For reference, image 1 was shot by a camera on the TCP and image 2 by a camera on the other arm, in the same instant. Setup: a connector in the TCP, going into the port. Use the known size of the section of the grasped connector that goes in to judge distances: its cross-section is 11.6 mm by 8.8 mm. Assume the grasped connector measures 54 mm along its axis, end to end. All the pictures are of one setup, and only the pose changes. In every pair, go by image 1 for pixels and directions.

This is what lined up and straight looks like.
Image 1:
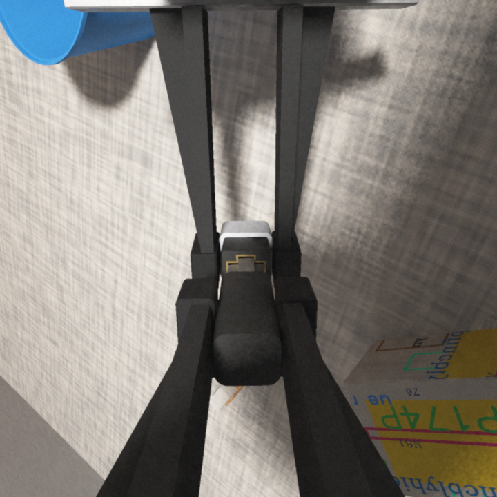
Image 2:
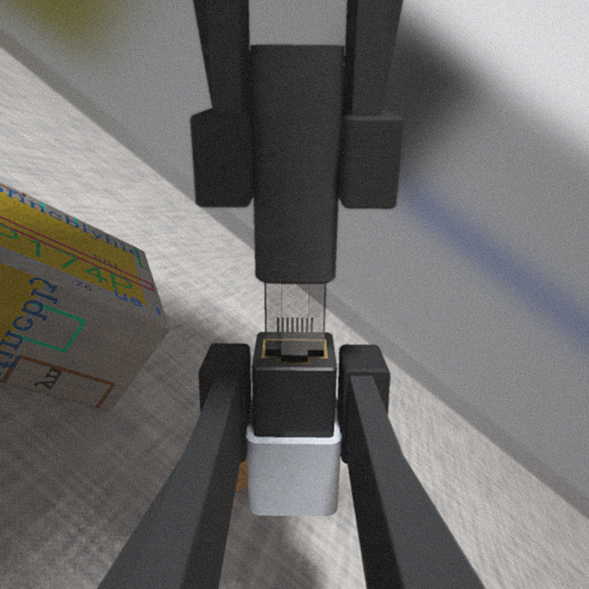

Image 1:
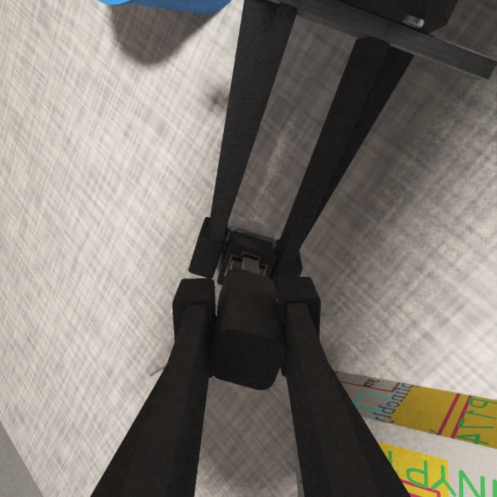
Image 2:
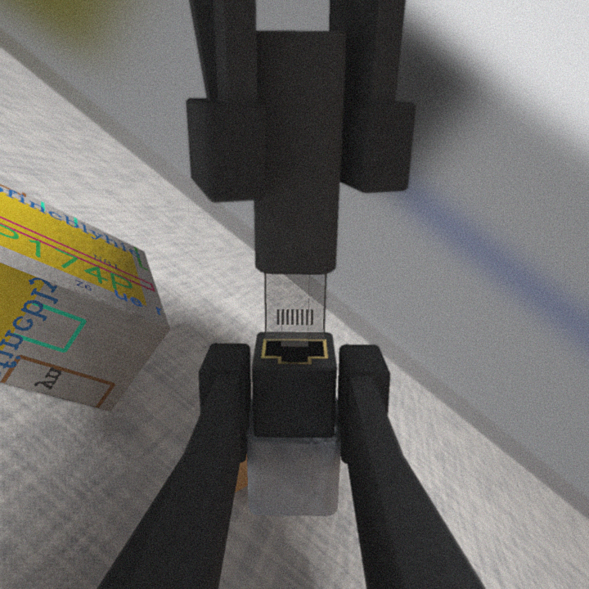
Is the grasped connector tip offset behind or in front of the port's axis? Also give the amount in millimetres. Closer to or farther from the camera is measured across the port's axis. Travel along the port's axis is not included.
0.0 mm
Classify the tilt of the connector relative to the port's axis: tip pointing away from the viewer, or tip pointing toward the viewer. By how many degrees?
0°
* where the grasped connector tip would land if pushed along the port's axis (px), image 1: [246, 270]
